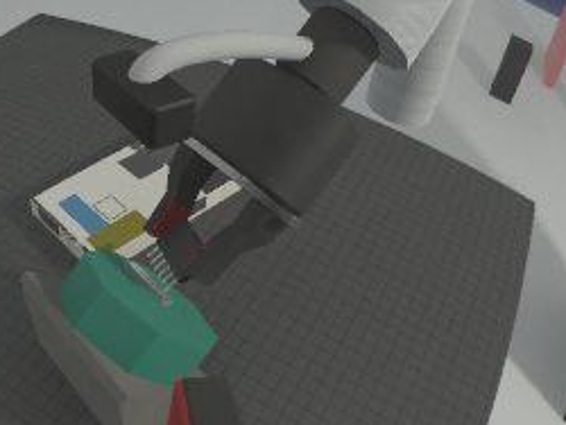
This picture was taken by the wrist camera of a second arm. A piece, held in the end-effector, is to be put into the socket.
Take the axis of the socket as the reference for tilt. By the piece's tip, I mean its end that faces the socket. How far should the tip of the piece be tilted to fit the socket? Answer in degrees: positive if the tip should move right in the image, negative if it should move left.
+12°
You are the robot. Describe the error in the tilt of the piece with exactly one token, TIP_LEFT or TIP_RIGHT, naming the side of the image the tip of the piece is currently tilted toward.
TIP_LEFT
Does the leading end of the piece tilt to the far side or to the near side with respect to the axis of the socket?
Far side
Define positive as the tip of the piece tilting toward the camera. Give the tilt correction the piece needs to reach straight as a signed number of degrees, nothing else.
6
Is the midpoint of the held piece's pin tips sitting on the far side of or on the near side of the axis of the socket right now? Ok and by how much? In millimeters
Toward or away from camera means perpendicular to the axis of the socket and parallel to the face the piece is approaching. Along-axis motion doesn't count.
Can't tell exactly from this view: somewhere between 18.0 mm to the near side and 4.0 mm to the far side. I'd look again from closer, or from another side.
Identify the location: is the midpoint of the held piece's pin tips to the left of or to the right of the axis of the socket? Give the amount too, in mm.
Right, 0.1 mm
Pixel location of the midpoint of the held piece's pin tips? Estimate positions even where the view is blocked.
x=156, y=273
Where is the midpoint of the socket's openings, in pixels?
x=150, y=280
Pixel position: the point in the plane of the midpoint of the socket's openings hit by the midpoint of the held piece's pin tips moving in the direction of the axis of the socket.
x=150, y=281
